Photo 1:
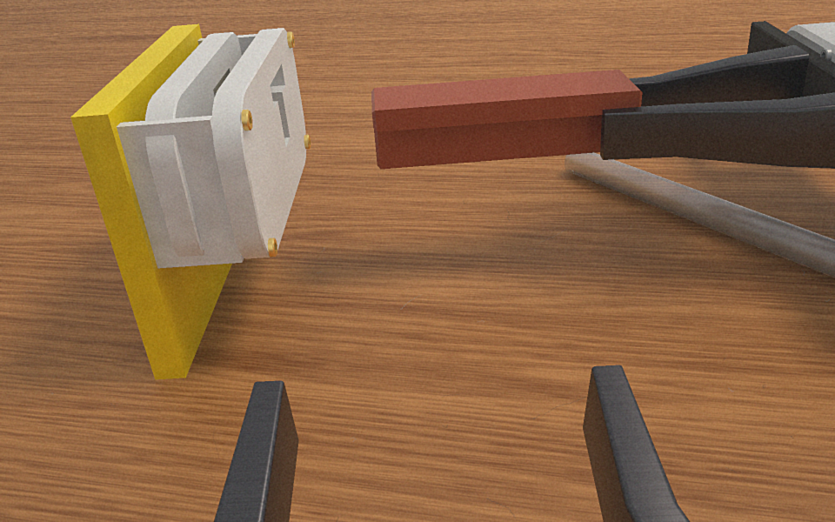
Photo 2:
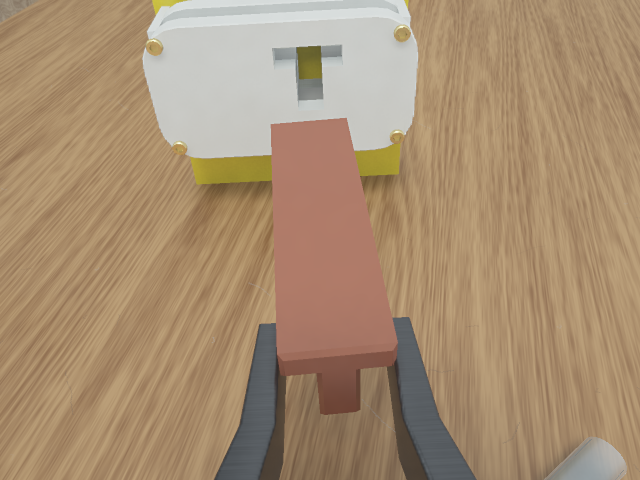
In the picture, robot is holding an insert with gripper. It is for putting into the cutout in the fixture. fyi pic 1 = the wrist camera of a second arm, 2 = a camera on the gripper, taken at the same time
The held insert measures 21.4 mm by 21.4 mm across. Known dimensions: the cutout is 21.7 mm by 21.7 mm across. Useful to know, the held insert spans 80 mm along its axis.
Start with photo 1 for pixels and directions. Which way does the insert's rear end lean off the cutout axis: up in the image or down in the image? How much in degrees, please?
0 degrees
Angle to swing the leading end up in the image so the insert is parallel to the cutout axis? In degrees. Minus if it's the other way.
0
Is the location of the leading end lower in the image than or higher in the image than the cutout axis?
Lower
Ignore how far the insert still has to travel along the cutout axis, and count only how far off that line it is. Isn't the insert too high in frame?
No
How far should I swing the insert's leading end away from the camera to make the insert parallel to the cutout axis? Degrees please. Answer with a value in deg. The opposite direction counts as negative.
4
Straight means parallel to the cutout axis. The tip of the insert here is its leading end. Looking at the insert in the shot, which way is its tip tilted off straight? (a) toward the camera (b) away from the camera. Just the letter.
a
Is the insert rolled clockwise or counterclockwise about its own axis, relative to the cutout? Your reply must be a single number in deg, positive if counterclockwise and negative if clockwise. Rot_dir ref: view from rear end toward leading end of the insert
0
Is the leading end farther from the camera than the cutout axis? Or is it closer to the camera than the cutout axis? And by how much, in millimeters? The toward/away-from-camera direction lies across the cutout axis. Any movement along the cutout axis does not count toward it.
Farther, 3.0 mm
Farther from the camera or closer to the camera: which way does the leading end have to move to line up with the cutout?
Closer
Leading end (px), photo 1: (374, 132)
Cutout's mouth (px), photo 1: (282, 109)
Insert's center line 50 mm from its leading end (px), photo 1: (534, 120)
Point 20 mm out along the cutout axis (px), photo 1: (347, 103)
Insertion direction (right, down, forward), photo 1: [-1.00, 0.07, 0.04]
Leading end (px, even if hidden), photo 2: (310, 151)
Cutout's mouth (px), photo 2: (309, 79)
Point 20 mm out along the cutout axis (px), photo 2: (309, 109)
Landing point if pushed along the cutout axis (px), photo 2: (310, 106)
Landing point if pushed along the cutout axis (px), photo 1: (287, 139)
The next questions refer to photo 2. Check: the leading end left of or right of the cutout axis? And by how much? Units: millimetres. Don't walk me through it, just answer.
Right, 0.3 mm
